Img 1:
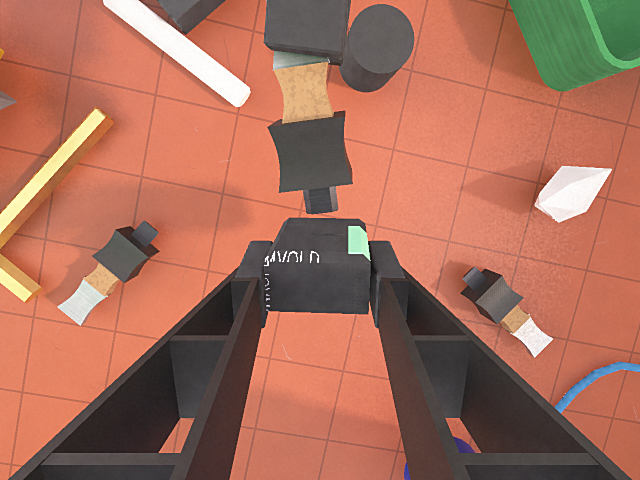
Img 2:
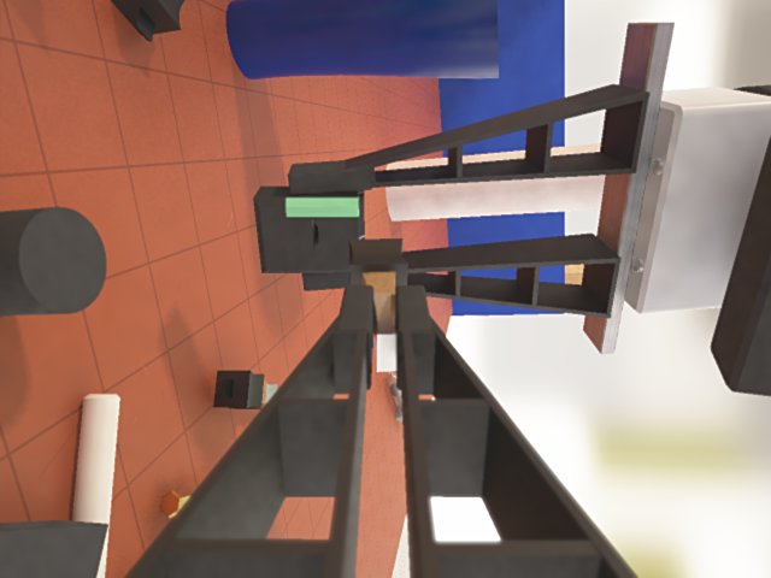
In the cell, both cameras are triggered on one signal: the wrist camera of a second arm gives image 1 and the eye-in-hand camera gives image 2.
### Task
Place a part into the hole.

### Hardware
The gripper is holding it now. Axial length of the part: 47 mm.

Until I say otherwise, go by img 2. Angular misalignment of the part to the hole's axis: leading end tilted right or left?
Left
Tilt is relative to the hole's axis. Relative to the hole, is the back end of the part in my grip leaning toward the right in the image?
Yes
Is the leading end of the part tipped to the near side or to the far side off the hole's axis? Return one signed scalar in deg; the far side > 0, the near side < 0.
-7
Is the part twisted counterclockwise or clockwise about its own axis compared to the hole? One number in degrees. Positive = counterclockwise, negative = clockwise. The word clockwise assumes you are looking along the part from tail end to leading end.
0
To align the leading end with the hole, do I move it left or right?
Left
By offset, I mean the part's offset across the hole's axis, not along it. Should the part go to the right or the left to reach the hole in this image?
The left
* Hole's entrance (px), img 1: (327, 234)
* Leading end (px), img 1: (322, 212)
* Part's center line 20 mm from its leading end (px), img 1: (309, 123)
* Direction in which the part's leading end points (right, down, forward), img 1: [0.13, 0.93, 0.35]
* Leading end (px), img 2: (374, 248)
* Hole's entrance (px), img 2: (315, 234)
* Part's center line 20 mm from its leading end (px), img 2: (378, 285)
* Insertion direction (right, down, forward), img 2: [-0.04, -0.46, 0.89]
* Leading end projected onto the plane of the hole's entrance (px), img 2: (373, 234)
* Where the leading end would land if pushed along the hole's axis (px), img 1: (322, 258)
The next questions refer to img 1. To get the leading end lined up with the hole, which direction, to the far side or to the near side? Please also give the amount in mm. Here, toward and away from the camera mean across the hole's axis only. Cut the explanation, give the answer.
19 mm to the far side
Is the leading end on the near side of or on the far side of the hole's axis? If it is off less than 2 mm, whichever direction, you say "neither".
Near side
